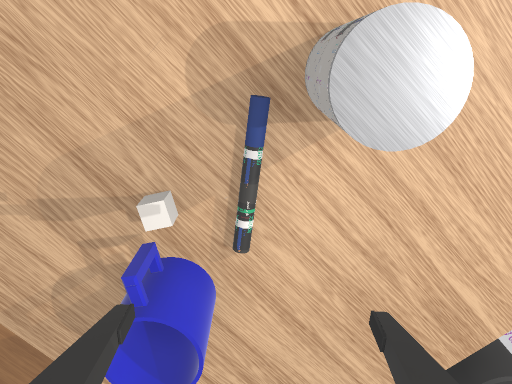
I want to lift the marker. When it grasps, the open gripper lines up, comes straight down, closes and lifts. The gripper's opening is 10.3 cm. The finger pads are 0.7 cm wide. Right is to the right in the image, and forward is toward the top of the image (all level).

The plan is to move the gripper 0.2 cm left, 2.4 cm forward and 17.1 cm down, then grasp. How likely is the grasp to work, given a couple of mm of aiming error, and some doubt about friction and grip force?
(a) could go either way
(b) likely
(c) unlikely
b

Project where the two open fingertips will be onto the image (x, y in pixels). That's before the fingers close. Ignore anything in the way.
(194, 157) and (313, 160)

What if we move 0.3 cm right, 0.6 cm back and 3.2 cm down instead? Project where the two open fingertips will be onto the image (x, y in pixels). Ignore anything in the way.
(162, 279) and (356, 285)

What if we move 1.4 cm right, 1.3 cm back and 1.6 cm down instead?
(176, 310) and (385, 316)

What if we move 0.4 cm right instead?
(143, 310) and (378, 316)

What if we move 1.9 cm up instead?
(118, 341) and (383, 349)
